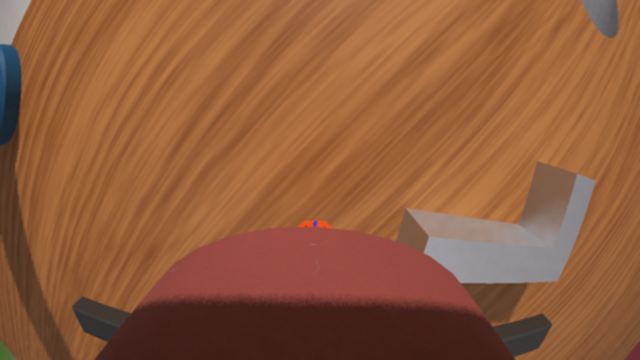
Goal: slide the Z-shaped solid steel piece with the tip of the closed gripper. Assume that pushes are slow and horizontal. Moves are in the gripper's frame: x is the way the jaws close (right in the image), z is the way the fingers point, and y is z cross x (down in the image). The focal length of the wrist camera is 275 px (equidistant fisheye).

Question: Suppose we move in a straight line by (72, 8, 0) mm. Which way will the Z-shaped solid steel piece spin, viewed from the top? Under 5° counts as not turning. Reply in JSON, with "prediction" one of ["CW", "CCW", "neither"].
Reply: {"prediction": "neither"}

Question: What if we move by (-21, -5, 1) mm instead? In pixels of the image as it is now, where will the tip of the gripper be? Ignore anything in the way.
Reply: (269, 212)

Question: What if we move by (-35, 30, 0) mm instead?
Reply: (245, 275)
